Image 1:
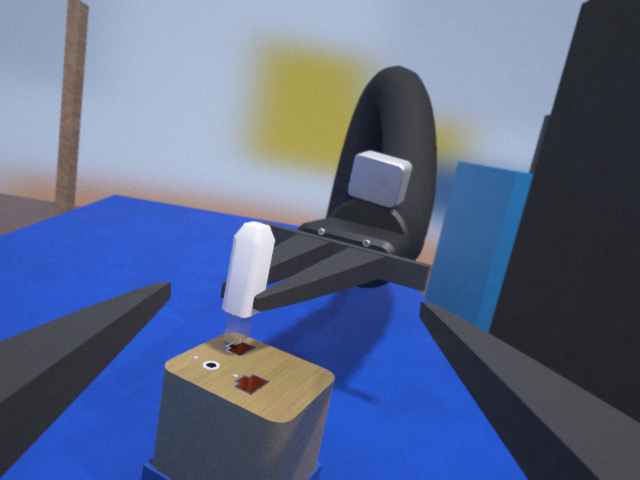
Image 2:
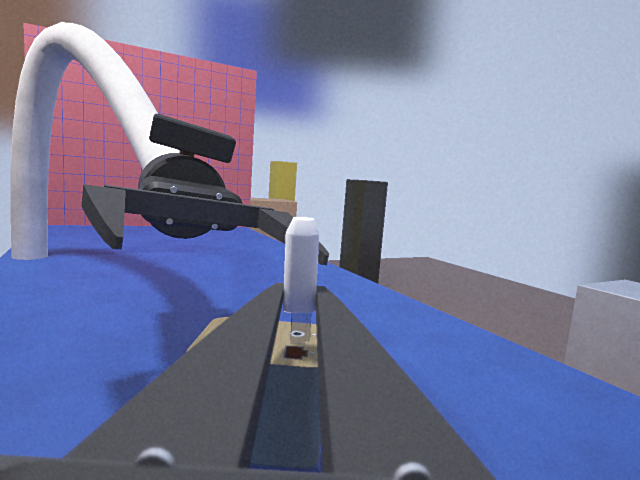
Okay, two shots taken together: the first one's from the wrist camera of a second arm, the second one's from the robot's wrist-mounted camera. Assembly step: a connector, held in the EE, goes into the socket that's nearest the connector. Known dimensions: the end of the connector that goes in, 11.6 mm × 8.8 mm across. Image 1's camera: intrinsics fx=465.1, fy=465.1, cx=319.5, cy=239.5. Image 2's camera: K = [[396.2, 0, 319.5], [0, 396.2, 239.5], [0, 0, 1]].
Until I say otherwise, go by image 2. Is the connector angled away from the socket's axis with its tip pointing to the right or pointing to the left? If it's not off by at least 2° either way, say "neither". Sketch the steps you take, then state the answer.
Tip at (298, 339)
50 mm back along its center line: (302, 230)
If it were straight, that would be at (305, 231)
The difference has a component of 2.6 px to the left
At about 2.28 px/mm, that's 2.6 / 2.28 = 1.1 mm
Its upper end leans asin(1.1 / 50) = 1° that way, so its tip points to the right
Answer: neither
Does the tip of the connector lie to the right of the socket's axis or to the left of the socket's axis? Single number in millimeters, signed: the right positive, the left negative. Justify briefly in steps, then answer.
Tip at (298, 339), socket at (293, 352)
Gap along the axis ≈ 5.3 mm
Pushed straight in, it lands at (297, 350)
Its miss has a component of 3.8 px to the right
Scale that way ≈ 2.19 px/mm
Offset = 3.8 / 2.19 = 1.7 mm
Answer: 1.7
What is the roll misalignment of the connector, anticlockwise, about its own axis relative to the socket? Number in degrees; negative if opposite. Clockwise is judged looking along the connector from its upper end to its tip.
3
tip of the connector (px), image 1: (236, 339)
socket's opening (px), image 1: (241, 348)
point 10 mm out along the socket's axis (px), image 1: (244, 329)
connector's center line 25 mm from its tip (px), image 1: (245, 289)
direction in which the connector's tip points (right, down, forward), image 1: [-0.20, 0.95, 0.22]
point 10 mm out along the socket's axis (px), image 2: (294, 331)
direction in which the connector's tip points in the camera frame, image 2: [-0.05, 0.99, 0.14]
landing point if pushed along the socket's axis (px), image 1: (235, 349)
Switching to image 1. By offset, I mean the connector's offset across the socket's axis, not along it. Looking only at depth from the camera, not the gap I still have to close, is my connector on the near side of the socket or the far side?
It's on the near side.
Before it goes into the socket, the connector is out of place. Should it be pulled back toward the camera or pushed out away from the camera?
Pushed out
